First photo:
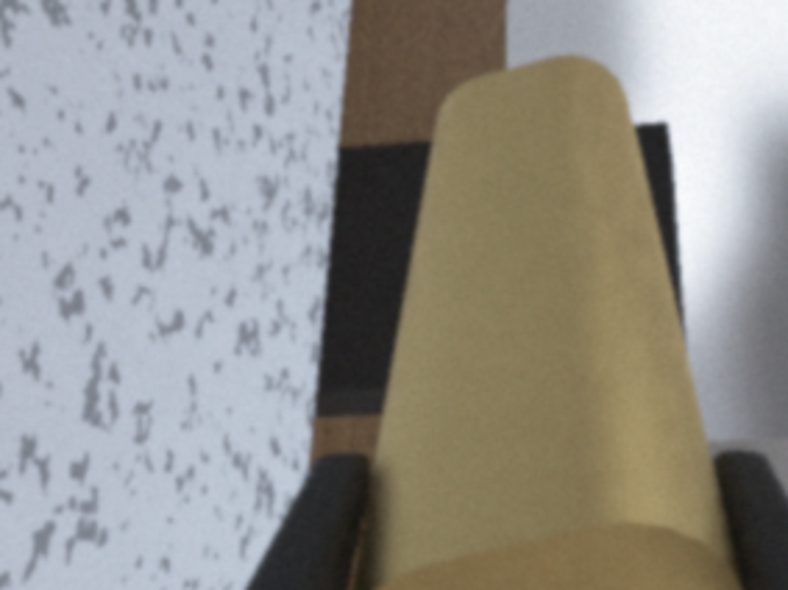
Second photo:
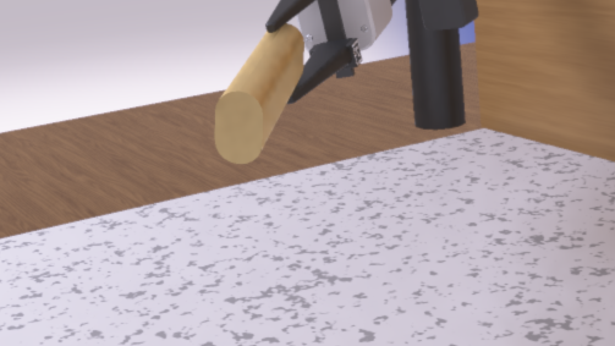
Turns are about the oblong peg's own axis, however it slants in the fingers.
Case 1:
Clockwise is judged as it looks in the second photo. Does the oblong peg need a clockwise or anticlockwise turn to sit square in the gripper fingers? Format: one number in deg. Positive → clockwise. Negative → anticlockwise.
-16
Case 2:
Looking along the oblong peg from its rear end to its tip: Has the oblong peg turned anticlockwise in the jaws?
Yes
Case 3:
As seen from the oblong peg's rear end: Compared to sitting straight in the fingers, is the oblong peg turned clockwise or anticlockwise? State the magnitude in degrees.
Anticlockwise, 16°
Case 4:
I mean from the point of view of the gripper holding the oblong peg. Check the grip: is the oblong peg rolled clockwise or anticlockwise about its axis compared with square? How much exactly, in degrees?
Anticlockwise, 16°
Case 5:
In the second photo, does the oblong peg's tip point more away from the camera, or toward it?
Toward
